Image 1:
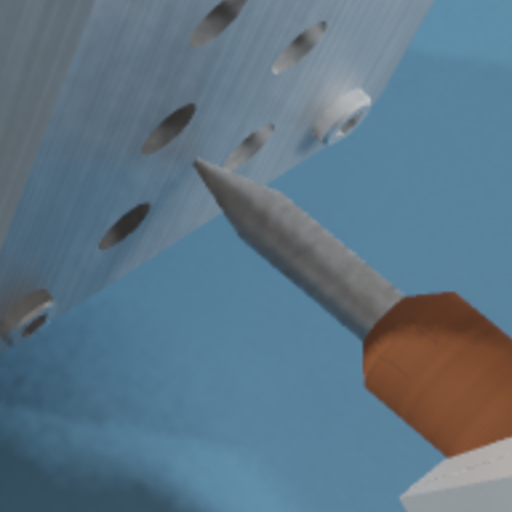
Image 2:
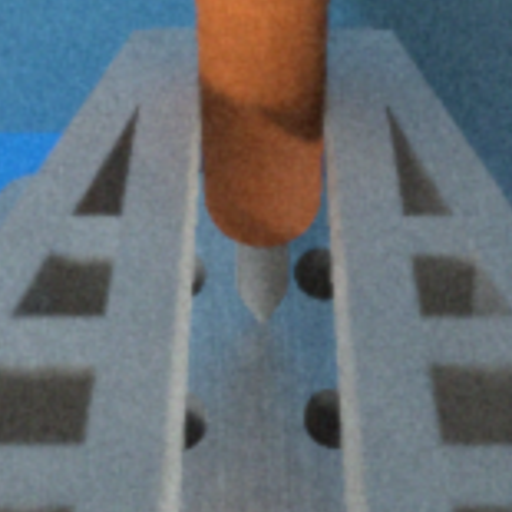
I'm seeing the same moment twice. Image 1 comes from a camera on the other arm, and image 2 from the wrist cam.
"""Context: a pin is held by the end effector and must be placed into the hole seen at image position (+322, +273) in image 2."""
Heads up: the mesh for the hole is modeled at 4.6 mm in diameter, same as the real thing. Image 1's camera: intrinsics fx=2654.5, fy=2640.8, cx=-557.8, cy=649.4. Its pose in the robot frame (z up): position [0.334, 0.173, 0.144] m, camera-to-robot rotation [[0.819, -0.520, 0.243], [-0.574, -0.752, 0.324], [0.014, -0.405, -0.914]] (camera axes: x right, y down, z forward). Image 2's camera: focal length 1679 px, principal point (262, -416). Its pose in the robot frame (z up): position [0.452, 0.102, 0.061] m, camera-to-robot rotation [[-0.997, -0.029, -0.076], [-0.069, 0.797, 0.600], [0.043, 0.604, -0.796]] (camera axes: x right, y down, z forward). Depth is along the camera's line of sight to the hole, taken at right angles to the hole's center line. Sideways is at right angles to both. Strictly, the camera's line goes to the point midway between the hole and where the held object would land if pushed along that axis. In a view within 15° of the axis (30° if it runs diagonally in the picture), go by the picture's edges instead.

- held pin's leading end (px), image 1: (195, 161)
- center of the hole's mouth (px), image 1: (124, 226)
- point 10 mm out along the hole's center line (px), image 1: (219, 326)
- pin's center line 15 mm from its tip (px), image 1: (358, 297)
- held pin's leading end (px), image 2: (262, 320)
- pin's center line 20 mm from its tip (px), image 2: (262, 188)
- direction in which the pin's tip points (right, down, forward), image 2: [0.00, 0.76, 0.65]
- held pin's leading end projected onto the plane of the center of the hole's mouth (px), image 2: (262, 321)
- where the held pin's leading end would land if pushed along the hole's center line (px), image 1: (194, 159)

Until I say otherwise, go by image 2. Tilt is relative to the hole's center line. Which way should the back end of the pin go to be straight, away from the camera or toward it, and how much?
Away from the camera, 4 degrees.

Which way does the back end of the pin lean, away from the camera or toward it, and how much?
Toward the camera, 4 degrees.

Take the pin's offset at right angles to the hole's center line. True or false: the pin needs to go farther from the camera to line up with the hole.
True

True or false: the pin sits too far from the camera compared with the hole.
False

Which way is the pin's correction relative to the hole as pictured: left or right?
Right

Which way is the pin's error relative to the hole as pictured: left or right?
Left

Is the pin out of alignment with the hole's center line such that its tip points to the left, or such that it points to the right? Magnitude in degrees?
3° right

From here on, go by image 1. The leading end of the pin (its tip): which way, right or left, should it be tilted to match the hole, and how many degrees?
Right, 6°

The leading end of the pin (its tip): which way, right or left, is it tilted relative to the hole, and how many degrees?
Left, 6°
